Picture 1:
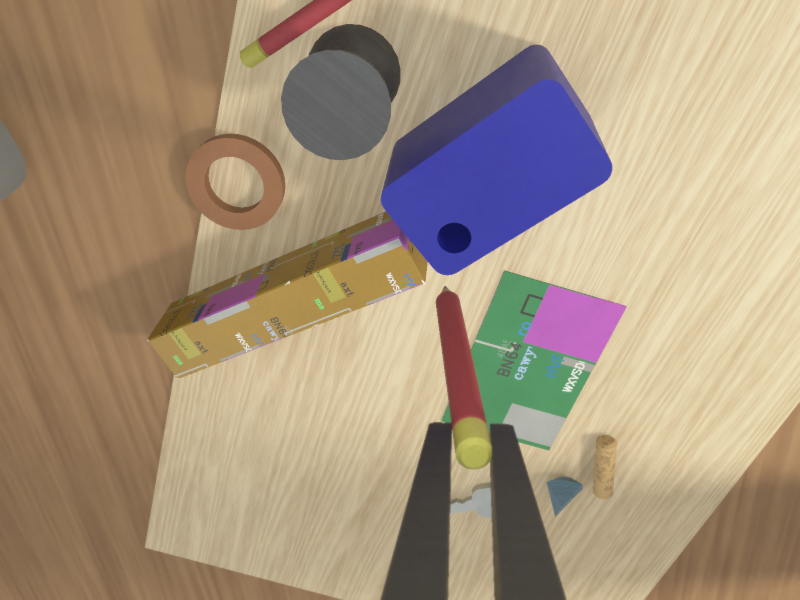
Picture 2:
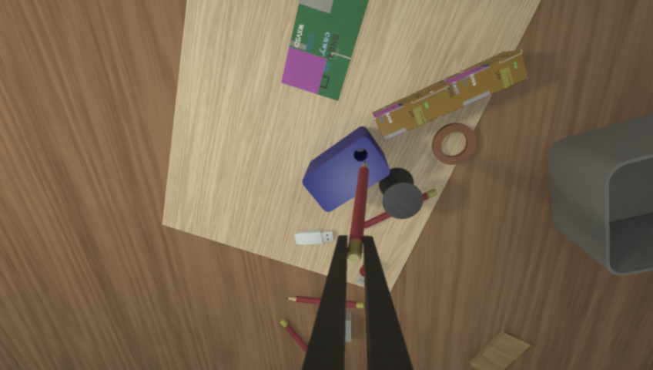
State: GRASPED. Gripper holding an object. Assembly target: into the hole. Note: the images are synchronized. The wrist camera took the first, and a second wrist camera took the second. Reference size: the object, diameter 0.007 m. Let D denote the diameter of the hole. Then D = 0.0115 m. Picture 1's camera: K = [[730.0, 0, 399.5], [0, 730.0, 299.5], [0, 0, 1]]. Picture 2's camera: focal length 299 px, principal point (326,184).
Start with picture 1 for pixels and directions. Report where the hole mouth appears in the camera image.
(454,238)
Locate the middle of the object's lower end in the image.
(445,287)
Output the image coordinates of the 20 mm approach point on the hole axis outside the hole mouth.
(453,267)
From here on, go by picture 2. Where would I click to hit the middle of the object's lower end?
(364,161)
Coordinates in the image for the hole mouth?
(360,154)
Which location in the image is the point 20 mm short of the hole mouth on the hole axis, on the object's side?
(361,162)
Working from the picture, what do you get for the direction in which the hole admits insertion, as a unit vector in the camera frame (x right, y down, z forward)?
[0.08, -0.38, 0.92]
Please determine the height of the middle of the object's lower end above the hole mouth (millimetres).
27
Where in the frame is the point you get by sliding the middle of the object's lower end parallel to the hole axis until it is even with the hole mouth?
(363,151)
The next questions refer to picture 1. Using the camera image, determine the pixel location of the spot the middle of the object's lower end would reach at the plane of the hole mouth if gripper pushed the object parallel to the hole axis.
(447,246)
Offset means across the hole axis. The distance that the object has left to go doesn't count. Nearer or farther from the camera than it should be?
farther
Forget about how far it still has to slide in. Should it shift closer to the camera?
Yes
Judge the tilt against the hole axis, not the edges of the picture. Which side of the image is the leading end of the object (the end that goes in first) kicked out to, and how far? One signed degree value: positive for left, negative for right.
4.6°
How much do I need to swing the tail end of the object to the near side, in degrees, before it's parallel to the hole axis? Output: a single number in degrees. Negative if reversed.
-11.0
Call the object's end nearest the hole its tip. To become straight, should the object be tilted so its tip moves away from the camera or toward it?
It should be tilted so its tip moves toward the camera.
